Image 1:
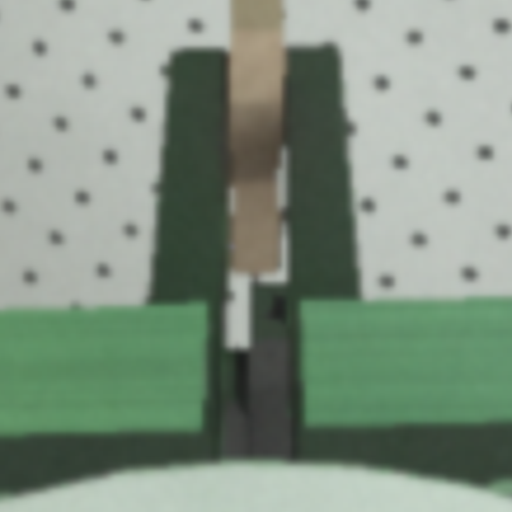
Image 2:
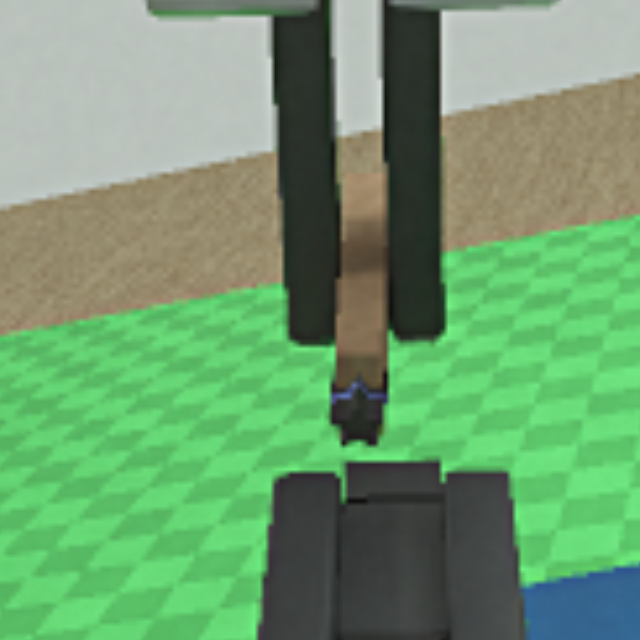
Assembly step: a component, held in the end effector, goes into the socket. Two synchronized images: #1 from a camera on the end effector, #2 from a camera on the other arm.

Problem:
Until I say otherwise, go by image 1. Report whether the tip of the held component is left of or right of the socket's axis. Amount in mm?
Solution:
left, 3 mm
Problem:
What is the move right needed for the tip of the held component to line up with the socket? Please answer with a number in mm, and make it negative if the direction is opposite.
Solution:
3
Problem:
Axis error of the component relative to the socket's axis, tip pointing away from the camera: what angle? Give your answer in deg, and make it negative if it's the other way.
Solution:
7
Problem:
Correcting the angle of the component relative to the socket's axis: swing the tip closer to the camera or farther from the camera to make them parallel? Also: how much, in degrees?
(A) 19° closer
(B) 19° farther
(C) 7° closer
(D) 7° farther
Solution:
C
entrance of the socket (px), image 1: (288, 309)
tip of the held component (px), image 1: (255, 262)
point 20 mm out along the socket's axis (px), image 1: (286, 156)
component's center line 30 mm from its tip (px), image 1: (256, 38)
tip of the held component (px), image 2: (357, 429)
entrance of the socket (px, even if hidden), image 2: (394, 499)
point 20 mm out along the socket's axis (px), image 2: (393, 381)
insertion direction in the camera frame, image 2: [0.00, 0.41, -0.91]
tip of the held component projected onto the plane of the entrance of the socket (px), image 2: (355, 481)
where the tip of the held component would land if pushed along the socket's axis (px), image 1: (256, 325)
